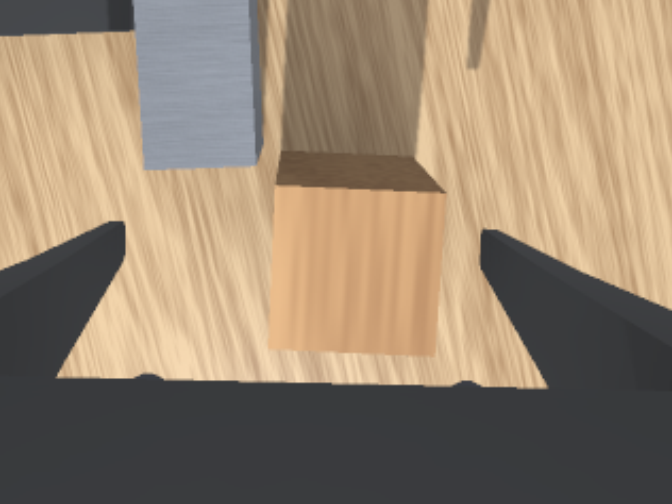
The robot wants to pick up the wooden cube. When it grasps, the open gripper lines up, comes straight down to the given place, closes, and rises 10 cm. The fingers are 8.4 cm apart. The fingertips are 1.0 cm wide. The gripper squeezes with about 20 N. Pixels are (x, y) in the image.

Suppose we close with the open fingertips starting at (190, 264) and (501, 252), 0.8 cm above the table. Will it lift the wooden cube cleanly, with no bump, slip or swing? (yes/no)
yes
